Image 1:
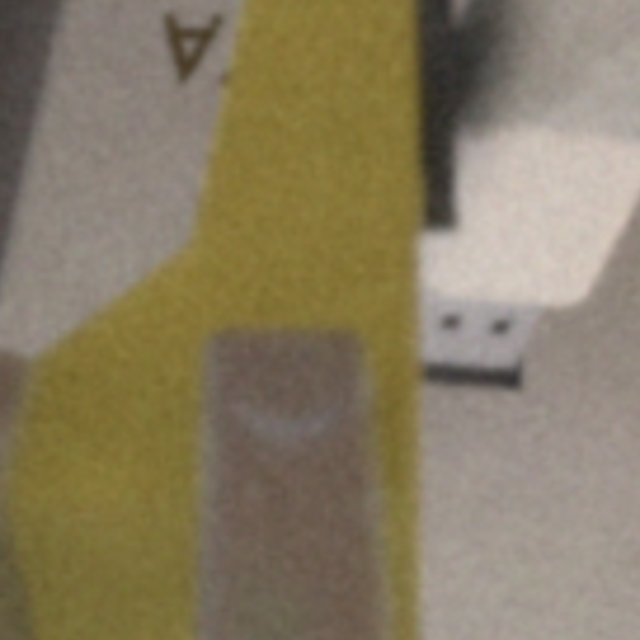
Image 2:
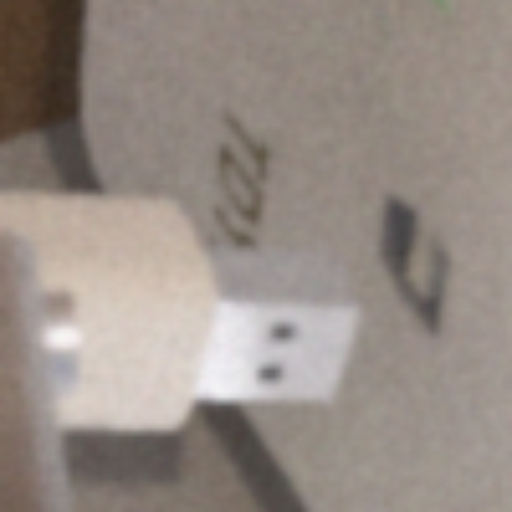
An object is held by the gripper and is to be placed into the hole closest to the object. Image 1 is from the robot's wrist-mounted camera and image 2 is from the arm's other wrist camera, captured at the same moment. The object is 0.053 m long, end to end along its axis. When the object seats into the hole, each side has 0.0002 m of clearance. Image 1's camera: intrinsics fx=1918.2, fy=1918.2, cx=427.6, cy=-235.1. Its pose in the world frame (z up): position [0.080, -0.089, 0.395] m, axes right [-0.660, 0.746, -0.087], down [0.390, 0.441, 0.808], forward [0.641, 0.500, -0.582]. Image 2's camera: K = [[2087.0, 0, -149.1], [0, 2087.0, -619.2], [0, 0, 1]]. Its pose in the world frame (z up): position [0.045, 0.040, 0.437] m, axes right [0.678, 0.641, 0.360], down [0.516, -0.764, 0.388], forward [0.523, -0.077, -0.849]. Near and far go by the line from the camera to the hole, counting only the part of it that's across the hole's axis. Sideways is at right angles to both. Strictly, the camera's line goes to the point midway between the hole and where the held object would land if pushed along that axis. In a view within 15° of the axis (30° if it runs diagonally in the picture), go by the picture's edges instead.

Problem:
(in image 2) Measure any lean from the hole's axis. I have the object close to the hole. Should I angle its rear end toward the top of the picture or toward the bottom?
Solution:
Bottom

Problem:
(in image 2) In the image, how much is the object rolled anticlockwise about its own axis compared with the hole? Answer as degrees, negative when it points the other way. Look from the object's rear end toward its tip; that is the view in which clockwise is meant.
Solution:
6

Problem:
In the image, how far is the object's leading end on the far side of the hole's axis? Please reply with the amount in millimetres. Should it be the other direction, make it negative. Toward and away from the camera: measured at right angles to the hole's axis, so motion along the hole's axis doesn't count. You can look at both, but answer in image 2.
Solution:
-0.4
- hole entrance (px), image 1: (468, 335)
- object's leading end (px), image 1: (455, 319)
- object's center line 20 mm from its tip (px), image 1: (524, 162)
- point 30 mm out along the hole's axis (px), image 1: (469, 172)
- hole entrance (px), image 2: (412, 259)
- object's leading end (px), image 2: (328, 317)
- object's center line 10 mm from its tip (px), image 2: (201, 313)
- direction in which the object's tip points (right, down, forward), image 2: [0.96, 0.14, 0.24]
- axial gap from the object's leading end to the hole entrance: 8.3 mm
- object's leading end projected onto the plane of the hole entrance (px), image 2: (425, 285)
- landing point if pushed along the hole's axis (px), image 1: (456, 357)

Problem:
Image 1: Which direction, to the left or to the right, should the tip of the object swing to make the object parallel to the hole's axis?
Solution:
right

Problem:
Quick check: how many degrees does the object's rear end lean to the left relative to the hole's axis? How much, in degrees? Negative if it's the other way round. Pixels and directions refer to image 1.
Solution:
-13
